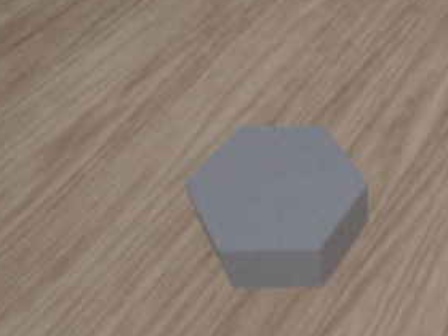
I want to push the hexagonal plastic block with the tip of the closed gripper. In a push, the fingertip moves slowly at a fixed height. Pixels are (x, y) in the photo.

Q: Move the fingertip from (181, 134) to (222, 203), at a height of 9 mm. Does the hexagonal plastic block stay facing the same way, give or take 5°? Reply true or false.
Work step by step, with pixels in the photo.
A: In the photo, it goes mostly down.
The center of mass is at (280, 204).
The push's line passes left of the center of mass.
Pushing down, left of the center of mass, turns it counterclockwise.
Answer: false
